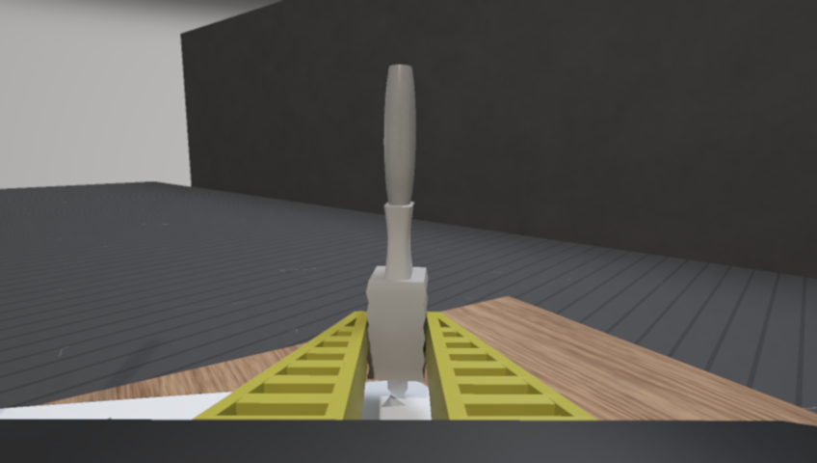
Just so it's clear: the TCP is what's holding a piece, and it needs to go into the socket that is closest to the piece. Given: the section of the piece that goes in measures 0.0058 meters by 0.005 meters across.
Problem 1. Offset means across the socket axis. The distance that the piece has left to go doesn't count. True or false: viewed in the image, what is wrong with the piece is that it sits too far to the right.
True

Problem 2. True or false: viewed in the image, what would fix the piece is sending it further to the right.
False

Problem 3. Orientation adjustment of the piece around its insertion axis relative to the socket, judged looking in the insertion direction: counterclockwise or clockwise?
counterclockwise

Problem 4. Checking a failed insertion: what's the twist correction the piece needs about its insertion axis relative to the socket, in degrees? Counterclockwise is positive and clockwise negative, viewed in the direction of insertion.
13.9°

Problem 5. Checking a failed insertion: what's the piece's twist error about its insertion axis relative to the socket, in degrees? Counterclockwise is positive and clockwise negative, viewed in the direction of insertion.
-13.9°
